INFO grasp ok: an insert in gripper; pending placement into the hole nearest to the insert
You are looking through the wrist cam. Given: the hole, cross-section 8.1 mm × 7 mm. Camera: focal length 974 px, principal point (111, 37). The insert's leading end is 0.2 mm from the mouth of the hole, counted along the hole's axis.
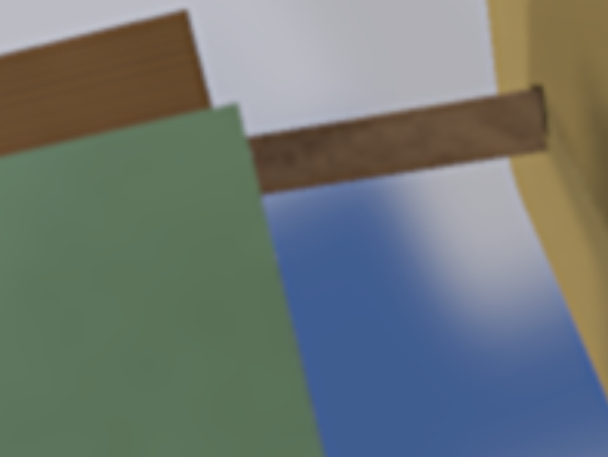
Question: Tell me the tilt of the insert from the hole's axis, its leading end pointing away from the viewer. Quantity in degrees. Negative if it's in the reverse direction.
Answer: -0.1
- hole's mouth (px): (539, 109)
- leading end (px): (537, 110)
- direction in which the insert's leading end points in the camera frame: [0.96, -0.19, -0.22]
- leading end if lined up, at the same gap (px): (537, 109)
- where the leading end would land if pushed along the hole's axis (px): (539, 109)
